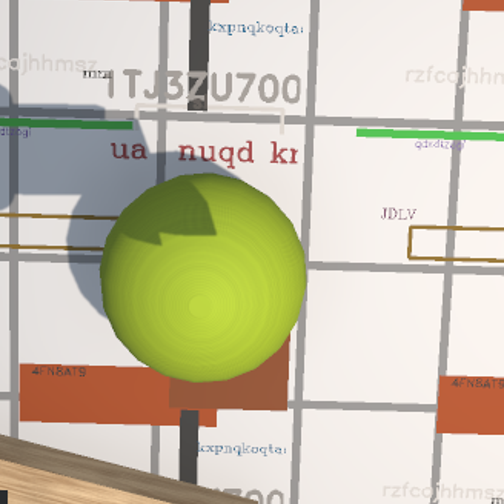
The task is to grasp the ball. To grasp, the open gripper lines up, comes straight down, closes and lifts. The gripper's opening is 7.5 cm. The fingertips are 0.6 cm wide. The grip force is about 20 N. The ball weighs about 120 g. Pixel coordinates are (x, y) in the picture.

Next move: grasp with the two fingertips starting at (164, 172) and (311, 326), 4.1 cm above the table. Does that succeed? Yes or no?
Yes
